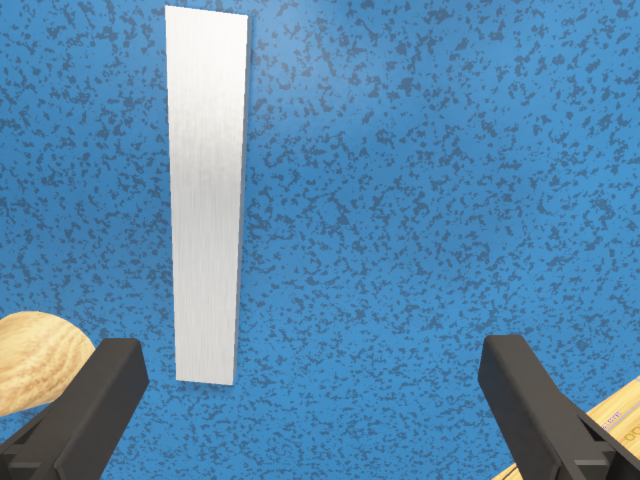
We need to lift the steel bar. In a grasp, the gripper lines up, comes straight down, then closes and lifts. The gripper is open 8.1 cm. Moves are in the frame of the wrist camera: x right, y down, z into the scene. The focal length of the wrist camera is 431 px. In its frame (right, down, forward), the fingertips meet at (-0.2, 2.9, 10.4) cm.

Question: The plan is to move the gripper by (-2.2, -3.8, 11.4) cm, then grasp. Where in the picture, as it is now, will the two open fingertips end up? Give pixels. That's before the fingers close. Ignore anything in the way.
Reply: (192, 222) and (351, 220)

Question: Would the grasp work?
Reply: No.
